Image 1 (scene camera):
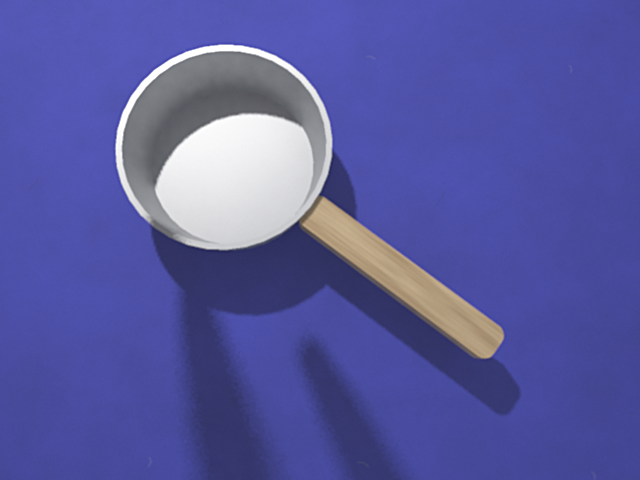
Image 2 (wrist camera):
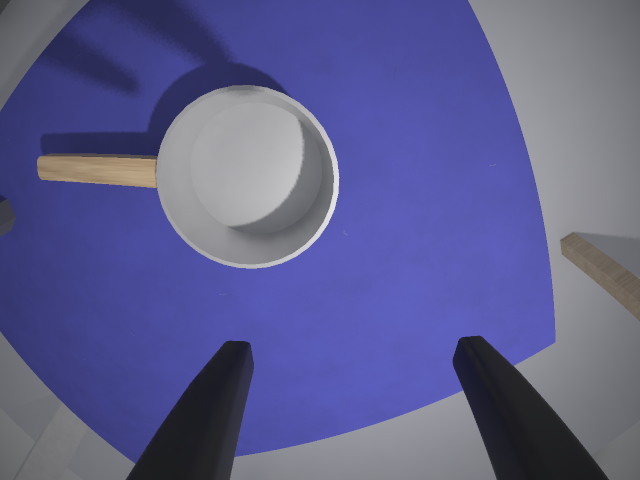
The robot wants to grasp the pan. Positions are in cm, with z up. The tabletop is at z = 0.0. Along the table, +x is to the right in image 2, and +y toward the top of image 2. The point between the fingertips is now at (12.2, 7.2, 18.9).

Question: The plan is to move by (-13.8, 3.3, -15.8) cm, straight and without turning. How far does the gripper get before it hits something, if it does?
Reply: About 20.0 cm
